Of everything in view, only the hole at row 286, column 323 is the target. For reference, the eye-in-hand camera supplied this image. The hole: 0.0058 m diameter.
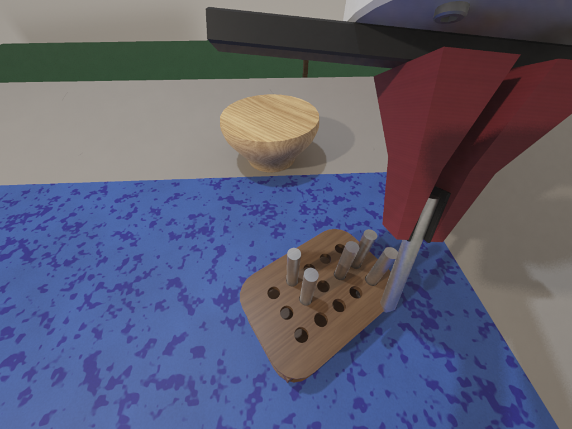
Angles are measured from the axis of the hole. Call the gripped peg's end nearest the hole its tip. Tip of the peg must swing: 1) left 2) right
2
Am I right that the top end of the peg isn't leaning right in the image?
No
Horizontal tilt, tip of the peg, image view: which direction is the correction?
Right
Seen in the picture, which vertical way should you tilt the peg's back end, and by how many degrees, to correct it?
Down, 26°
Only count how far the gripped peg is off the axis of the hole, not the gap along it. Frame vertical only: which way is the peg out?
Toward the bottom
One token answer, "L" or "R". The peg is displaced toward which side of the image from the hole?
R
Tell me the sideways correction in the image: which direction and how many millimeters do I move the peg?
Left, 20 mm
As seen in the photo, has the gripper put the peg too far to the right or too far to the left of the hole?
It has put it too far to the right.
